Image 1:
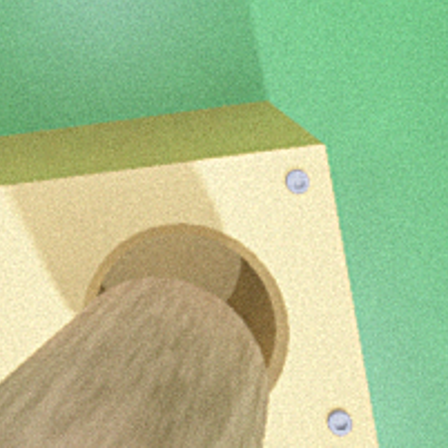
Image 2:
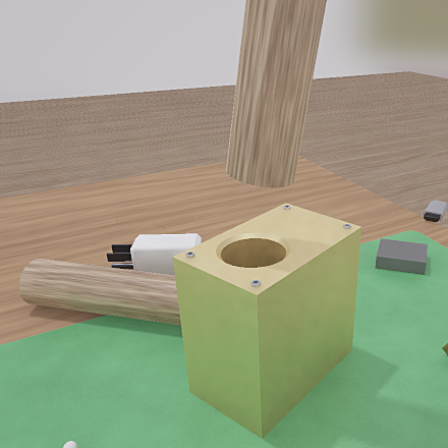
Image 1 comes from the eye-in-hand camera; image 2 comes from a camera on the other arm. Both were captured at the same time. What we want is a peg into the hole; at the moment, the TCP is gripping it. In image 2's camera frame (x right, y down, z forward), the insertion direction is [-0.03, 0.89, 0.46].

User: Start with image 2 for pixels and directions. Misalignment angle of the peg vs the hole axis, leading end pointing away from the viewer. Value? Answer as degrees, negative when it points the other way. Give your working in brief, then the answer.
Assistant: If it were straight, the peg would be seen about 71° from end-on
It's seen about 72° from end-on
Its tail end leans 72 - 71 = 1° away from the viewer, so its leading end points toward the viewer
=> -1

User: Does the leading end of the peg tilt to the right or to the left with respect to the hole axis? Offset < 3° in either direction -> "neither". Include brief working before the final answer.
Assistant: Leading end at (260,175)
50 mm back along its center line: (278,56)
If it were straight, that would be at (257,54)
The difference has a component of 21.1 px to the right
At about 2.54 px/mm, that's 21.1 / 2.54 = 8.3 mm
Its tail end leans asin(8.3 / 50) = 10° that way, so its leading end points to the left
=> Left

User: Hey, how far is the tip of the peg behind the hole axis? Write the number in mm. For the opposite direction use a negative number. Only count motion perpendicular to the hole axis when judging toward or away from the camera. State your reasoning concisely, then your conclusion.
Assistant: Image 2: leading end at (260,175), hole at (253,249)
Image 1: leading end at (162,385), hole at (184,327)
Let g be the gap along the axis, d the offset away from image 2's camera, and s the offset to the right in image 2
s ≈ 4.3 mm
In image 2 it looks 32.5 mm out along the axis: 0.88 g + 0.47 d = 32.5
In image 1 it looks -5.0 mm across the axis (right is positive): -0.78 d - 0.63 s = -5.0
Solving: g = 35.4 mm, d = 2.9 mm
=> 2.9

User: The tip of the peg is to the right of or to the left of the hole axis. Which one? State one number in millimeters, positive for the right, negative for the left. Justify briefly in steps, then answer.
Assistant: Leading end at (260,175), hole at (253,249)
Gap along the axis ≈ 35.2 mm
Pushed straight in, it lands at (262,245)
Its miss has a component of 9.1 px to the right
Scale that way ≈ 2.14 px/mm
Offset = 9.1 / 2.14 = 4.3 mm
=> 4.3
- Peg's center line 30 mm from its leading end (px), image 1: (137,430)
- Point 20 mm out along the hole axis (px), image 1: (192,359)
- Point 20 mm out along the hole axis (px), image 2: (252,209)
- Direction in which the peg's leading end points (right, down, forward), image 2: [-0.19, 0.89, 0.42]
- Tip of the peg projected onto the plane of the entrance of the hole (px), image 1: (153,324)
